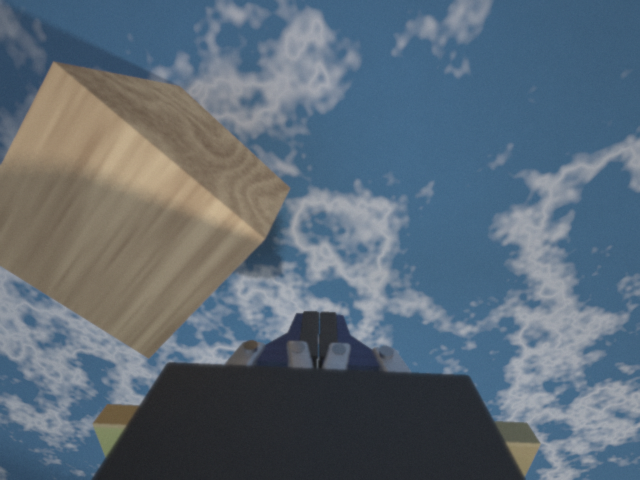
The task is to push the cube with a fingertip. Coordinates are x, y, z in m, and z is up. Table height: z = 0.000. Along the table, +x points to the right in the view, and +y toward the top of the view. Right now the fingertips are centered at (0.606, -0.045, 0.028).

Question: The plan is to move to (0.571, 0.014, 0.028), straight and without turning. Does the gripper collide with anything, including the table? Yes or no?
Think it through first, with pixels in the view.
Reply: Path of the gripper's tip: (319, 324) to (211, 174)
Height above the table: 0.028 m to 0.028 m
After 0.019 m, a finger hits the cube at (186, 317).
Answer: Yes

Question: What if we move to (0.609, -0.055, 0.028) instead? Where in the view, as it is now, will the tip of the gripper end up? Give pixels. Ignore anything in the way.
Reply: (327, 345)
